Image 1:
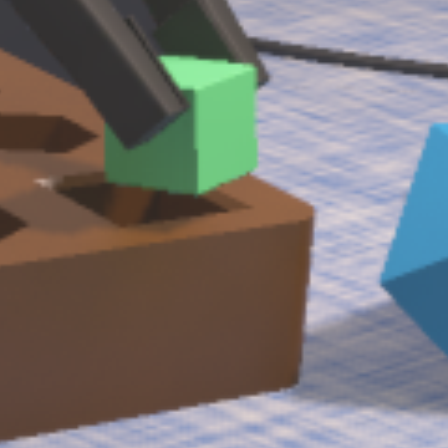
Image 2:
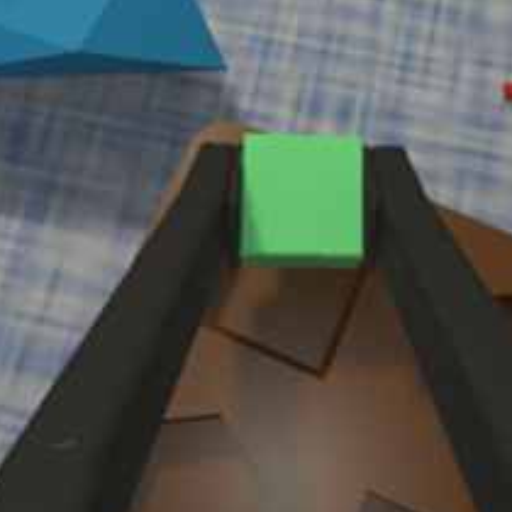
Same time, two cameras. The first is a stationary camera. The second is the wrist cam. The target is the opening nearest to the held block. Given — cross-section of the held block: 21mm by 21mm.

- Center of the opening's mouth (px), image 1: (143, 194)
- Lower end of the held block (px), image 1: (181, 177)
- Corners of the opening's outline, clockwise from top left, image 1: (48, 181), (162, 166), (239, 206), (123, 223)
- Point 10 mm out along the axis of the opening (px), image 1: (147, 145)
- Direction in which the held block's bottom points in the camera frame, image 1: [0.04, 0.95, 0.30]
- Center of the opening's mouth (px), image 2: (281, 273)
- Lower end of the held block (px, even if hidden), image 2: (299, 211)
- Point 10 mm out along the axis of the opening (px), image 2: (281, 262)
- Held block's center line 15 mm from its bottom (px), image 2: (301, 199)
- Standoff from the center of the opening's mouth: 0.67 cm
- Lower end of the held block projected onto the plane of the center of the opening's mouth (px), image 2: (298, 220)
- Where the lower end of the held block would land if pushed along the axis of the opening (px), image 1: (179, 210)

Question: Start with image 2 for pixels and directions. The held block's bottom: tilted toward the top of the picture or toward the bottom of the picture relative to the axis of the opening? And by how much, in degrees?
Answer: Up, 6°

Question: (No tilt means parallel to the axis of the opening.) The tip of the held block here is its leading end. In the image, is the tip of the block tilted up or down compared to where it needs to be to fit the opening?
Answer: up

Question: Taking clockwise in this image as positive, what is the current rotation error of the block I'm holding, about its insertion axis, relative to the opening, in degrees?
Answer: -22°

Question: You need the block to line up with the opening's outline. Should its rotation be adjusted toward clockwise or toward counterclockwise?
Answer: It should be adjusted toward clockwise.

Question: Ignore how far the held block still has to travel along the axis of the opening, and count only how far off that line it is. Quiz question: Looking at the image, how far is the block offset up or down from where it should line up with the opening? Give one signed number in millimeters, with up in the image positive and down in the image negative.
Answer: +10.4 mm

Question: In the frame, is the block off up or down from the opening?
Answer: up

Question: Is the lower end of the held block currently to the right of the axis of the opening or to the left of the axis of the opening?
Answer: Right

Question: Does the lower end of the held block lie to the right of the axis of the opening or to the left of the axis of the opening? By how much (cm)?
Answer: Right, 0.35 cm

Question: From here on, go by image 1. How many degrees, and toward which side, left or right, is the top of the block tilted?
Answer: 6 degrees, left

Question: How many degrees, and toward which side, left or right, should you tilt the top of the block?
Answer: 6 degrees, right
